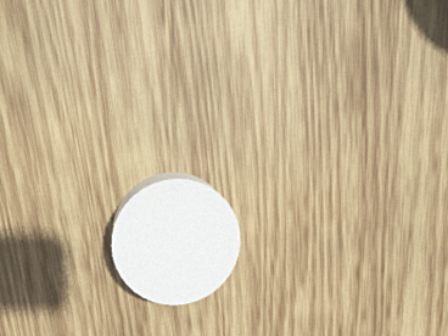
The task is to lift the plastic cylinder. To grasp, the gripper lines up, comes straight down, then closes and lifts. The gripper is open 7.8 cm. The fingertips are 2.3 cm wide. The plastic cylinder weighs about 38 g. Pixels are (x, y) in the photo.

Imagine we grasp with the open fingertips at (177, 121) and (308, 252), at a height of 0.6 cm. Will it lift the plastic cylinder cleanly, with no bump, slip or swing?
No.
